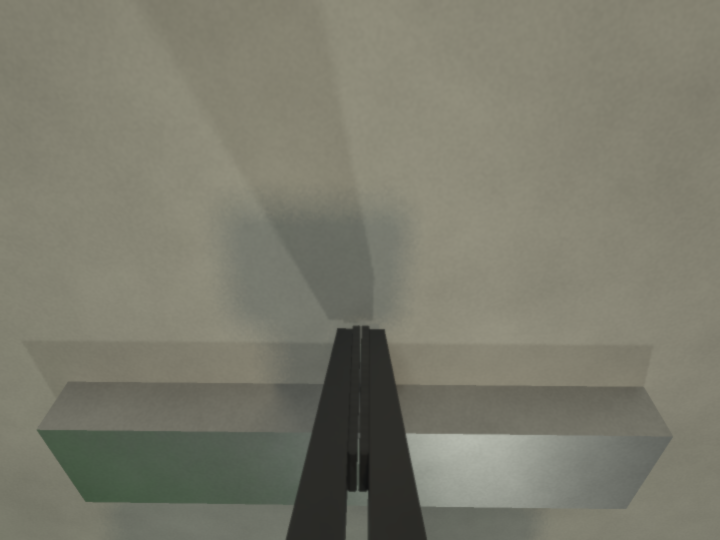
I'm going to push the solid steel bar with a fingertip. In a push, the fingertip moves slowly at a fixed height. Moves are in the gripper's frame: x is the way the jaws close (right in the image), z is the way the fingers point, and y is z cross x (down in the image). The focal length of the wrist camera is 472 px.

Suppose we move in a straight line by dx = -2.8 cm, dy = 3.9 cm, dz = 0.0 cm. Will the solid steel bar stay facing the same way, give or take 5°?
No

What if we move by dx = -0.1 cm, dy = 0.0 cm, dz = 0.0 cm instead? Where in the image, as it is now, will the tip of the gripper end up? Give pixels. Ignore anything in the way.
(356, 344)

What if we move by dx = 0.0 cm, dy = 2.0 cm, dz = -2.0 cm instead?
(358, 474)

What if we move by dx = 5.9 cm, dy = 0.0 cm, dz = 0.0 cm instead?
(616, 350)

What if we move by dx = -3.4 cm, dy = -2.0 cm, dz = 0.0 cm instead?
(196, 270)
